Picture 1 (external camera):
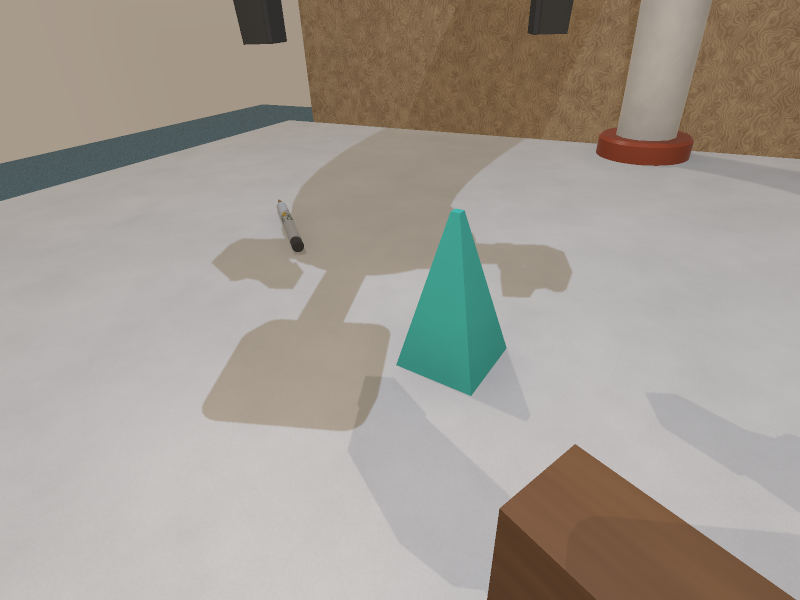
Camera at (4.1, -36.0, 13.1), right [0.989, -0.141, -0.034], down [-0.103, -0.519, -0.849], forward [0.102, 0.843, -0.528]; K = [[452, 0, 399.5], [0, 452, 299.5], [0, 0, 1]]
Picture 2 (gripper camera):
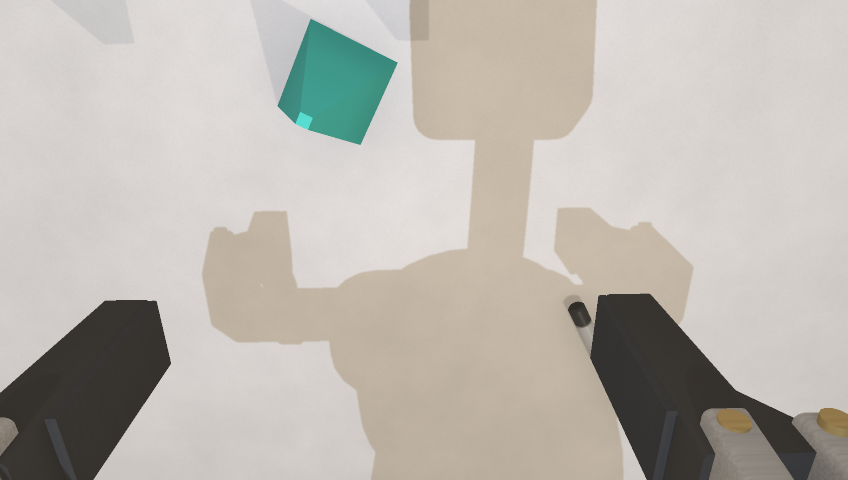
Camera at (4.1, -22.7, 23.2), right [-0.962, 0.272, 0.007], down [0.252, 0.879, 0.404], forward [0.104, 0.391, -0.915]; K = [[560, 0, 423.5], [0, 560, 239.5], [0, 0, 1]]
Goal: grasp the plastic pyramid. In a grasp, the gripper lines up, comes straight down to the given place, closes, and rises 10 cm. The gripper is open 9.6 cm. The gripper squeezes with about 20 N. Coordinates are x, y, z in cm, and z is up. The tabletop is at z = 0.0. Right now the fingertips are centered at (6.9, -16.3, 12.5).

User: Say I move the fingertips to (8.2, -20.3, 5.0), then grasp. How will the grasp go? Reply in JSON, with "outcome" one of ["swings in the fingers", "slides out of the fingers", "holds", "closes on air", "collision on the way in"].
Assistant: {"outcome": "holds"}
